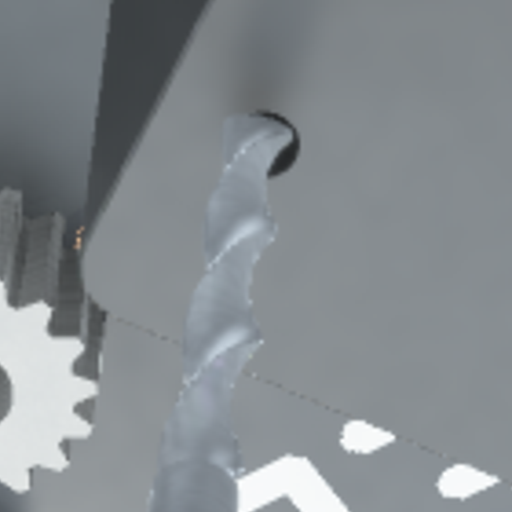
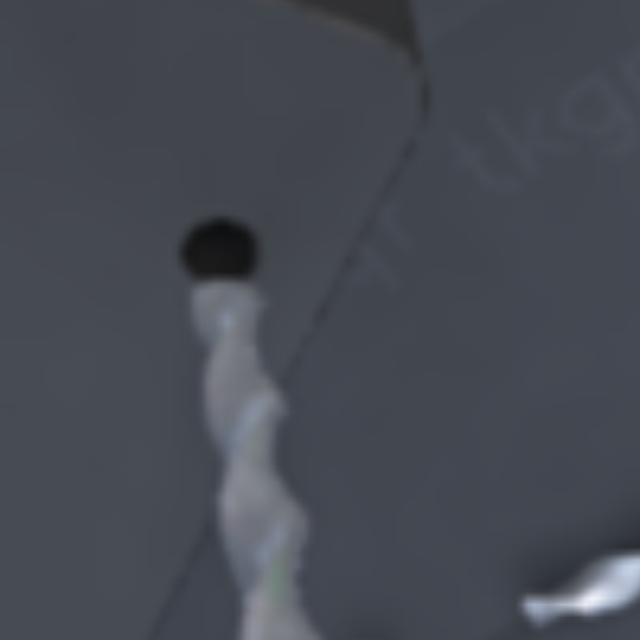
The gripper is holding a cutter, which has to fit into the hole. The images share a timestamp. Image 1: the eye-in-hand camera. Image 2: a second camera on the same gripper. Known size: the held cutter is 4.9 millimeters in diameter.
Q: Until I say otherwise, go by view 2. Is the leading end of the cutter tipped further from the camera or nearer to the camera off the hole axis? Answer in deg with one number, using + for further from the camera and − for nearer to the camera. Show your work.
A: If it were straight, the cutter would be seen about 30° from end-on
It's seen about 31° from end-on
Its rear end leans 31 - 30 = 1° further from the camera, so its leading end points nearer to the camera
So: -1
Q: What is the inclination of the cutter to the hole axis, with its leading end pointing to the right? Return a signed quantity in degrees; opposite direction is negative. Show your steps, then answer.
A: Leading end at (228,296)
30 mm back along its center line: (273,576)
If it were straight, that would be at (230,572)
The difference has a component of 43.1 px to the right
At about 18.6 px/mm, that's 43.1 / 18.6 = 2.3 mm
Its rear end leans asin(2.3 / 30) = 4° that way, so its leading end points to the left
So: -4
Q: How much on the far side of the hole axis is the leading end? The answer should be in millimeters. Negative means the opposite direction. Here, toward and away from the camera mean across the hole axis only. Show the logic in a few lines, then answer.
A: View 2: leading end at (228,296), hole at (220,253)
View 1: leading end at (257,130), hole at (263,145)
Let g be the gap along the axis, d the offset away from view 2's camera, and s the offset to the right in view 2
s ≈ 0.5 mm
In view 2 it looks 2.8 mm out along the axis: 0.48 g + 0.88 d = 2.8
In view 1 it looks -1.0 mm out along the axis: 0.49 g - 0.87 d - 0.06 s = -1.0
Solving: g = 1.9 mm, d = 2.2 mm
So: 2.2
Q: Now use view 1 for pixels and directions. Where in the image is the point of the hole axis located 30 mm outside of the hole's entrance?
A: (259,404)
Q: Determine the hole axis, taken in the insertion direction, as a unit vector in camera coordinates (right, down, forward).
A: [0.05, -0.72, 0.69]
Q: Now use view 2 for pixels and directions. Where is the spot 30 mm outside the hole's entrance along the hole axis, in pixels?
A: (220,518)
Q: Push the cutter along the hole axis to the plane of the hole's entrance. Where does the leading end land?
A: (228,282)
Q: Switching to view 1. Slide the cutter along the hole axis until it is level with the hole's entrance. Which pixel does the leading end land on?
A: (257,116)
